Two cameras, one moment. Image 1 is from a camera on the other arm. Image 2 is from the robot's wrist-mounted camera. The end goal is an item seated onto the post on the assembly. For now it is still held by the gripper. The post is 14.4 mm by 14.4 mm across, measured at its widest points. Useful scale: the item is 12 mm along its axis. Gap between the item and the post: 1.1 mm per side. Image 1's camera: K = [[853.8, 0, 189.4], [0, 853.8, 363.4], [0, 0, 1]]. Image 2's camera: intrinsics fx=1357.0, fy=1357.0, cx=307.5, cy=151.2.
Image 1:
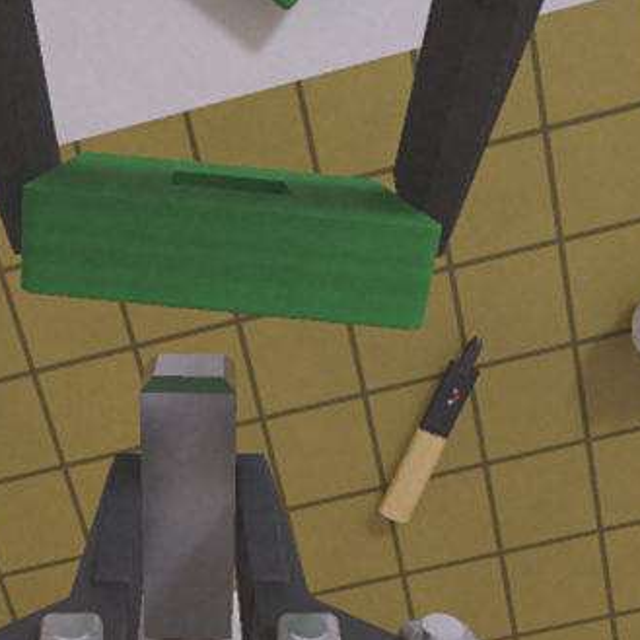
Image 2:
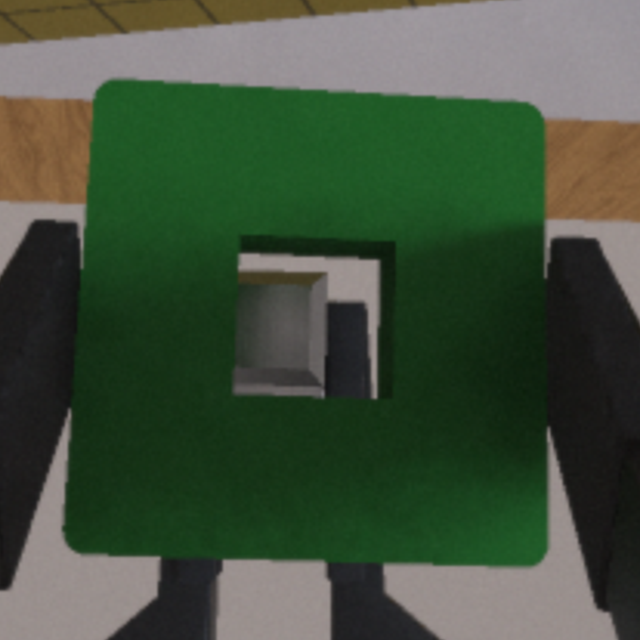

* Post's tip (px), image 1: [189, 364]
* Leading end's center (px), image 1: [221, 268]
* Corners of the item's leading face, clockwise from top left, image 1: [80, 224], [362, 251], [426, 332], [16, 292]
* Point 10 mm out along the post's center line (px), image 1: [189, 301]
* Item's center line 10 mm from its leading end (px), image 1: [228, 199]
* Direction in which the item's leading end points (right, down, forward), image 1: [-0.09, 0.94, 0.32]
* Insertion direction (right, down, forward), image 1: [0.00, 0.95, 0.33]
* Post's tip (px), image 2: [268, 325]
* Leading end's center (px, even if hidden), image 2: [305, 328]
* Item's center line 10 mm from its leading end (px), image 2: [313, 318]
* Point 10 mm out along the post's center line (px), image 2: [266, 316]
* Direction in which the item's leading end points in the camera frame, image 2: [-0.09, 0.23, 0.97]
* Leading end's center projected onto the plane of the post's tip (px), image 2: [305, 342]
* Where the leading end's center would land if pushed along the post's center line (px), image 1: [220, 369]

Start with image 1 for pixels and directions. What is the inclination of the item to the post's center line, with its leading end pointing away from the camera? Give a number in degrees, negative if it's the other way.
0

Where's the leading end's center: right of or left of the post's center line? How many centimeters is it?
0.46 cm right

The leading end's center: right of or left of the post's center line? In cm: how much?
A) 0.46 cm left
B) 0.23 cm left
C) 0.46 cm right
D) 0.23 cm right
C

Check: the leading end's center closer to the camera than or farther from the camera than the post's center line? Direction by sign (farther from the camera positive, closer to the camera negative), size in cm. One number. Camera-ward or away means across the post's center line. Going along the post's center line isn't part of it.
-0.20

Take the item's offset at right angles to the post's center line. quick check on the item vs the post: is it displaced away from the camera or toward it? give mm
toward the camera, 2.0 mm

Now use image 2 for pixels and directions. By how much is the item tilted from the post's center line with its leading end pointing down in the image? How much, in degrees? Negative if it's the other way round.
0

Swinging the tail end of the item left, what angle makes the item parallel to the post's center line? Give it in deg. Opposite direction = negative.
5

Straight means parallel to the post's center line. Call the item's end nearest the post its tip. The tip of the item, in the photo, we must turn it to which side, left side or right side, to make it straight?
right
